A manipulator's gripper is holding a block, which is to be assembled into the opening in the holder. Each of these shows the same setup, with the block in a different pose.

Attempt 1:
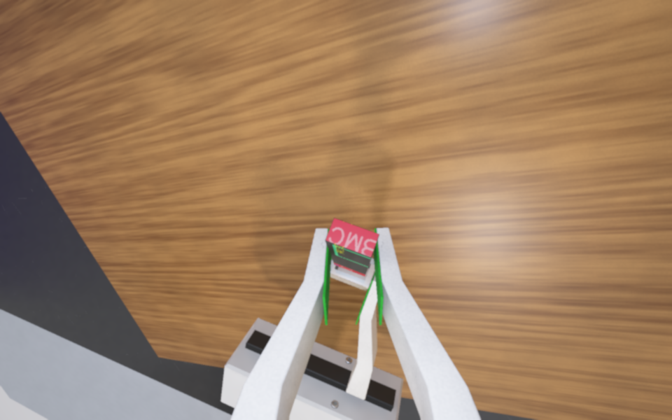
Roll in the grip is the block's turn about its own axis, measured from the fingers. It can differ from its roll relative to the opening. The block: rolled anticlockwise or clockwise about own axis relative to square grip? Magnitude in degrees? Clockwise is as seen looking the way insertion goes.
Clockwise, 21°
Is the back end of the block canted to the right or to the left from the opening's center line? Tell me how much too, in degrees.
0°
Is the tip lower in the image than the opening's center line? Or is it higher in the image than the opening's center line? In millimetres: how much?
Higher, 0.2 mm

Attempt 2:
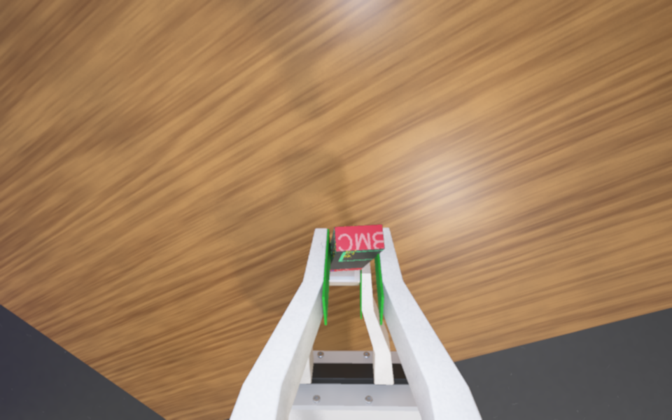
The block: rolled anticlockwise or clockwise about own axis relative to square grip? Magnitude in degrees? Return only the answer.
Anticlockwise, 4°
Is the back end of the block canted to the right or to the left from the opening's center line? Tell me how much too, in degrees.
Right, 6°
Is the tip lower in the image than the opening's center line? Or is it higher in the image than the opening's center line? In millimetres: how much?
Higher, 0.3 mm

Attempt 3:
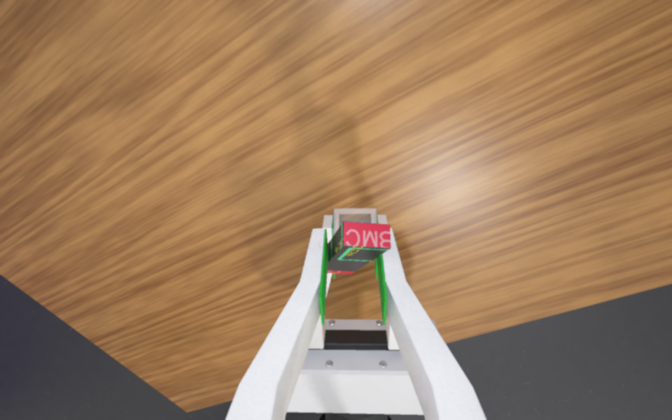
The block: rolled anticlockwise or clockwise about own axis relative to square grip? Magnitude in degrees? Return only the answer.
Clockwise, 1°
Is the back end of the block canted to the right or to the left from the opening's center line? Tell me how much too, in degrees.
Right, 13°
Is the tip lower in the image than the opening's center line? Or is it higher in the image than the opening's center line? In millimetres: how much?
Lower, 23.8 mm

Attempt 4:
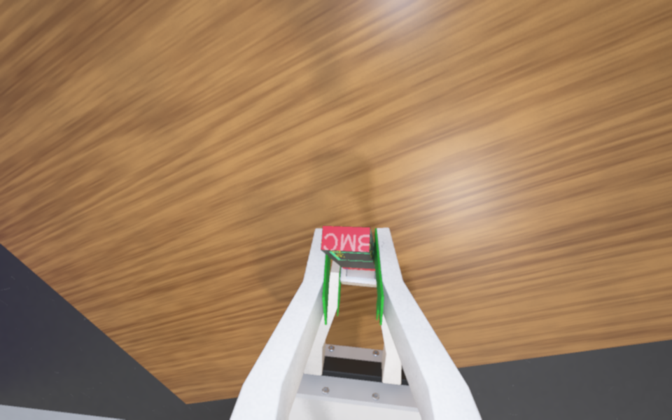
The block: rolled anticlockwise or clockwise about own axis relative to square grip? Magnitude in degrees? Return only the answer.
Clockwise, 4°
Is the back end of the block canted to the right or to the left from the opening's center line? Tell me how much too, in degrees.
Left, 6°
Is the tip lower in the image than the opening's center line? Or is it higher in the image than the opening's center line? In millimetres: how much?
Higher, 1.2 mm

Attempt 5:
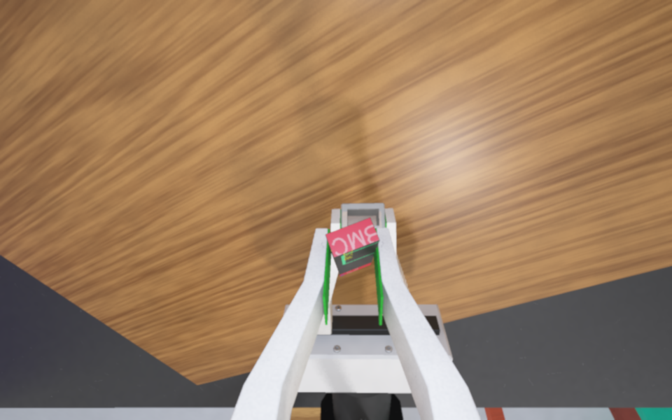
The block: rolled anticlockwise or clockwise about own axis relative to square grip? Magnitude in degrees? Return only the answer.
Anticlockwise, 21°
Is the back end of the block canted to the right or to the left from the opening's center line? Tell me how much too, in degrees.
0°
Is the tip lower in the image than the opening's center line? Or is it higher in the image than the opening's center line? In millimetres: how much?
Lower, 24.8 mm

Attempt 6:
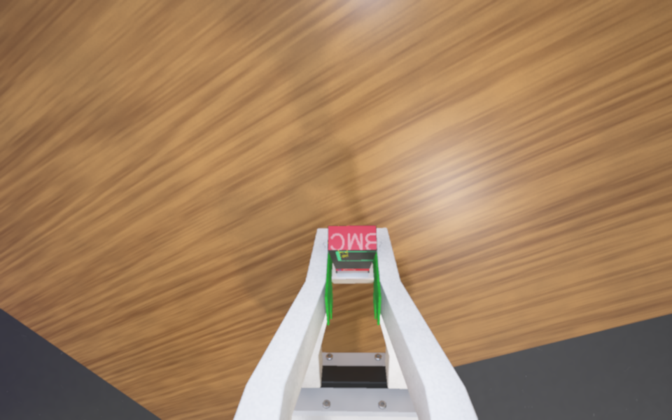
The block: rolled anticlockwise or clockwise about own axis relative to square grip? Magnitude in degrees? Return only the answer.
0°
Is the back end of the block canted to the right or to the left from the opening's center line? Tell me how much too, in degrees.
0°
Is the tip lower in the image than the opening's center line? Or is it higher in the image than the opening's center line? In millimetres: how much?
0.0 mm

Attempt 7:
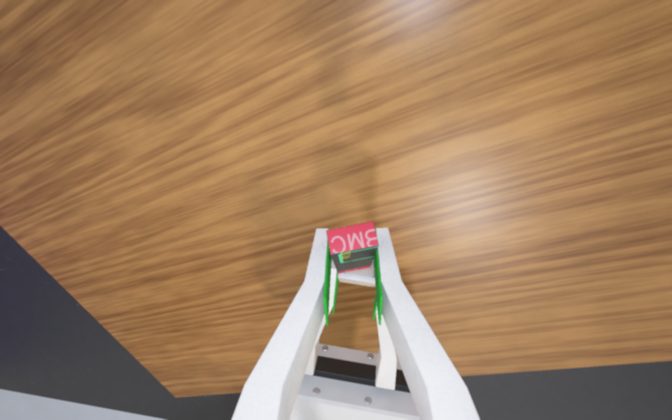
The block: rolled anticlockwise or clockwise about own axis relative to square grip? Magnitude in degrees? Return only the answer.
Anticlockwise, 11°
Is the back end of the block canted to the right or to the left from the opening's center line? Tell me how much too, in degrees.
0°
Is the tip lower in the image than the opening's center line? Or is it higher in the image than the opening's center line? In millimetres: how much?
Higher, 0.1 mm

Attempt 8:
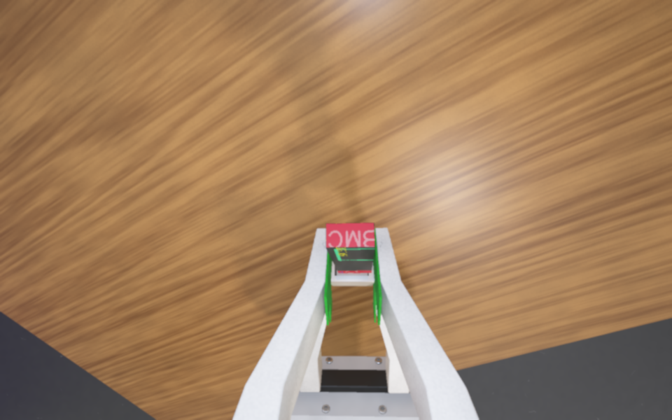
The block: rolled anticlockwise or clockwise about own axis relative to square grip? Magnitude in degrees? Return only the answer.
0°
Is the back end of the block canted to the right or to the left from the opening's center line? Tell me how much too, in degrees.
Left, 1°
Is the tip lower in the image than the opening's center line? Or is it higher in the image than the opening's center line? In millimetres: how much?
Higher, 0.3 mm
